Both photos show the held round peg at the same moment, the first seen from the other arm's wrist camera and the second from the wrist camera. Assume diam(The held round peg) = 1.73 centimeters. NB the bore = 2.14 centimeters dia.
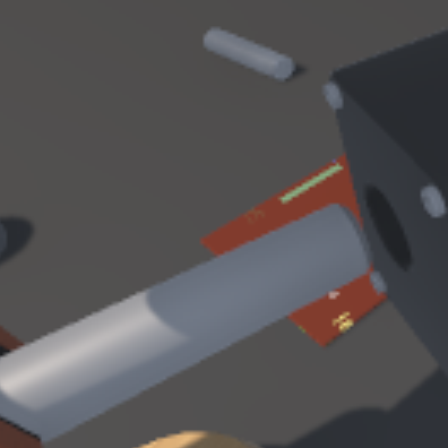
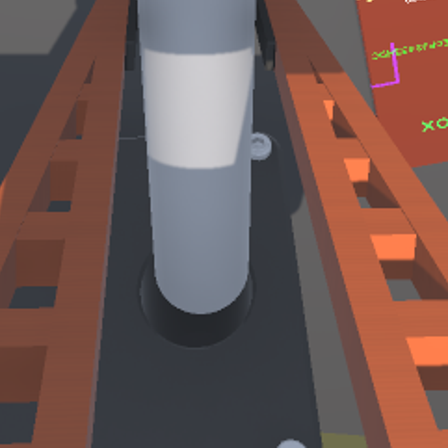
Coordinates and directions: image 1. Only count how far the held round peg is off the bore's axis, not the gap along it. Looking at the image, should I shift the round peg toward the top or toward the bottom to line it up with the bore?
Shift it toward the bottom of the image.

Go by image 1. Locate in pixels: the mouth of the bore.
(387, 227)

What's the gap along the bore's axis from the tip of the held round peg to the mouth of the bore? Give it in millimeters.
6.6 mm

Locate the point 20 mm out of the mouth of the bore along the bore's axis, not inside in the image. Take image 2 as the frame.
(194, 220)

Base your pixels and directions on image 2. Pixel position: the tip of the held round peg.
(201, 271)

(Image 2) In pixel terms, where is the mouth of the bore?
(196, 285)

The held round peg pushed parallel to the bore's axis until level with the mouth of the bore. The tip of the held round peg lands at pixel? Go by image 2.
(202, 292)

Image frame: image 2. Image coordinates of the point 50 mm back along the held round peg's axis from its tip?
(198, 81)

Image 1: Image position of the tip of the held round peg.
(357, 234)

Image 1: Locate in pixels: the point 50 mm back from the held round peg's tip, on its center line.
(106, 358)

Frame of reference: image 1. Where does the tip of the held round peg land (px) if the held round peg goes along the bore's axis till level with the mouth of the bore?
(384, 221)
